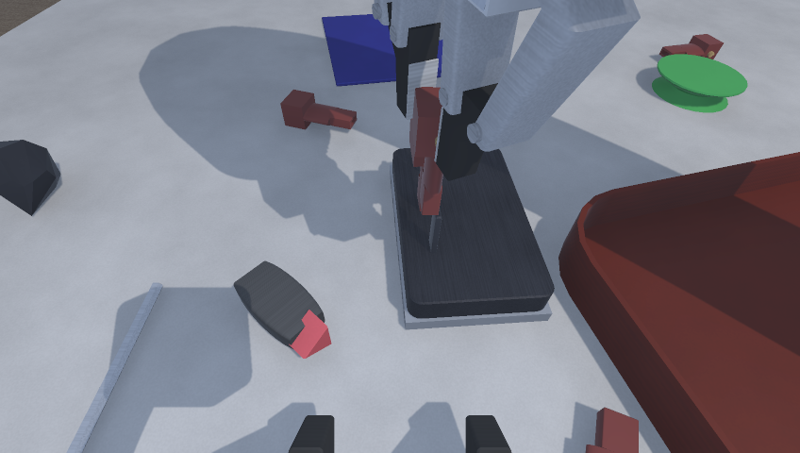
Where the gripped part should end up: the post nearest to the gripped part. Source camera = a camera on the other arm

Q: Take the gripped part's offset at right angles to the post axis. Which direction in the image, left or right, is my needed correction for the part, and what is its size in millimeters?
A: Right, 3.8 mm
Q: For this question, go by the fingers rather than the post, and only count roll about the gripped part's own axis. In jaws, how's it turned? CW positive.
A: +22°
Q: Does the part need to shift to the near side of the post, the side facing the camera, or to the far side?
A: near
